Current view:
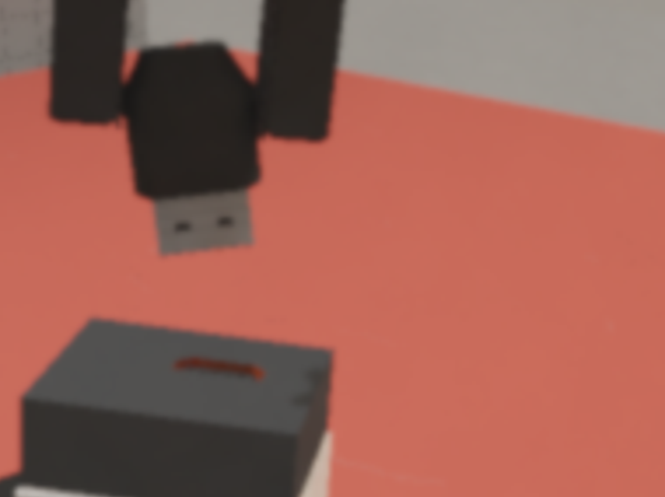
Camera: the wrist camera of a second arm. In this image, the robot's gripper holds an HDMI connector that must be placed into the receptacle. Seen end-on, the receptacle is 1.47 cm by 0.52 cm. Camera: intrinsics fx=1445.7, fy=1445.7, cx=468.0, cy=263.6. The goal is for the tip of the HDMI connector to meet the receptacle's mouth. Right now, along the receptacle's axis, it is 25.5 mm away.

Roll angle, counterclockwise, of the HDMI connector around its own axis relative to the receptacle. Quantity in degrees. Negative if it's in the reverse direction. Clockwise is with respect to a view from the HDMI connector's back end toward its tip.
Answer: 18
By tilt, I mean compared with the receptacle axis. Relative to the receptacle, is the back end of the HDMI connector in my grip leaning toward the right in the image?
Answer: No
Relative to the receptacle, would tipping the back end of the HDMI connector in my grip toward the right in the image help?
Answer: Yes
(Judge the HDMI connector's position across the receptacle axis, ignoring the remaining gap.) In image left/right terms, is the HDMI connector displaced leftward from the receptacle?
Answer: Yes
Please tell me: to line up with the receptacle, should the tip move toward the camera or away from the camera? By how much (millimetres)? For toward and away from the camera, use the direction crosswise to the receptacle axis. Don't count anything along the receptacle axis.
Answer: Away, 12.9 mm
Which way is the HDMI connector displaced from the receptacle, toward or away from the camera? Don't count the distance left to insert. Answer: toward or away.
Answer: toward
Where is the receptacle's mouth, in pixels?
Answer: (220, 367)
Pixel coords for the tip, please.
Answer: (206, 247)
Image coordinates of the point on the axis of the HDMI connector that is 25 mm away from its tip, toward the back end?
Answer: (186, 80)
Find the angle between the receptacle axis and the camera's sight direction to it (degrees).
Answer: 65 degrees
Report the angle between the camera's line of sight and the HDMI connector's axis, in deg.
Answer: 72 degrees
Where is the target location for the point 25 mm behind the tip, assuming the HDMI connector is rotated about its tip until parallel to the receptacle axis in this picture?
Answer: (214, 81)
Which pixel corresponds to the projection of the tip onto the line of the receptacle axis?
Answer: (228, 219)
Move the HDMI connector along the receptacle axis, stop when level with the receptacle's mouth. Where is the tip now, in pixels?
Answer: (199, 402)
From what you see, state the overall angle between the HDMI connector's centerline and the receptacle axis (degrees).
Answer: 9 degrees
